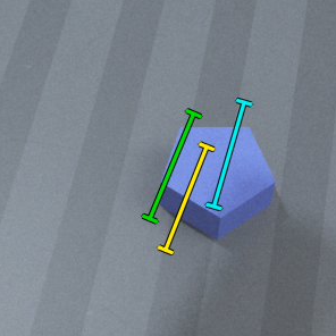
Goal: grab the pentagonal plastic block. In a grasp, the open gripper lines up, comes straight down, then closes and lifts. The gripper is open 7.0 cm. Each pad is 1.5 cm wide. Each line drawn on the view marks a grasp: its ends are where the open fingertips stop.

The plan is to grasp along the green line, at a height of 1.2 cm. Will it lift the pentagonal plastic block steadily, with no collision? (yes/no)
yes
